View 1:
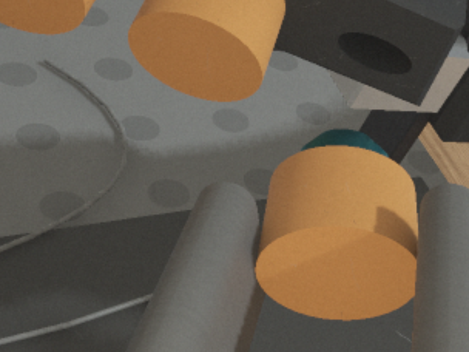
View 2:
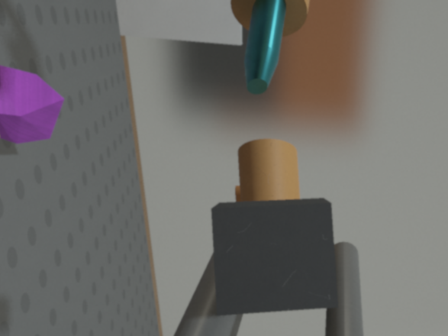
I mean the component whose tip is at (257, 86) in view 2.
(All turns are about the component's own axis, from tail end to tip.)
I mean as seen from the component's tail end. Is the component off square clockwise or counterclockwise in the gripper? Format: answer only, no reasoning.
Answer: Clockwise
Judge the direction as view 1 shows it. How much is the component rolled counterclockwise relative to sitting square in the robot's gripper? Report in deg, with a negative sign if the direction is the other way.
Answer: -7.5
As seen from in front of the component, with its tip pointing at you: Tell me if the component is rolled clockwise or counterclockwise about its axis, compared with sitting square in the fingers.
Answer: Counterclockwise
